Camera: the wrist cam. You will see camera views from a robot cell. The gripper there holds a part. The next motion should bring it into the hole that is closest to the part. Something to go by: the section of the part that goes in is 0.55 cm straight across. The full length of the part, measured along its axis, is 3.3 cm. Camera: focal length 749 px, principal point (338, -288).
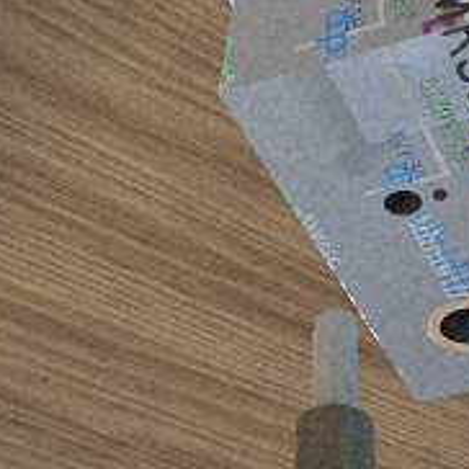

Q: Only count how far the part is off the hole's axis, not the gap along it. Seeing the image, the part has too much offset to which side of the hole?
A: The left
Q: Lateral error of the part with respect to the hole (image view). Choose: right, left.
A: Left
